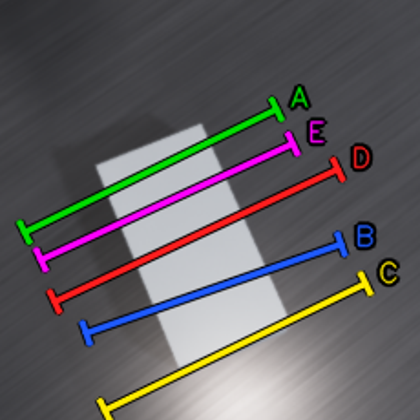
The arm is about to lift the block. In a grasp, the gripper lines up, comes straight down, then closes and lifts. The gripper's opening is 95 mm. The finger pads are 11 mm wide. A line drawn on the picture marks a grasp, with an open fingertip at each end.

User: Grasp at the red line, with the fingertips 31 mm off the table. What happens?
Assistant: The fingers miss it, and close on air.
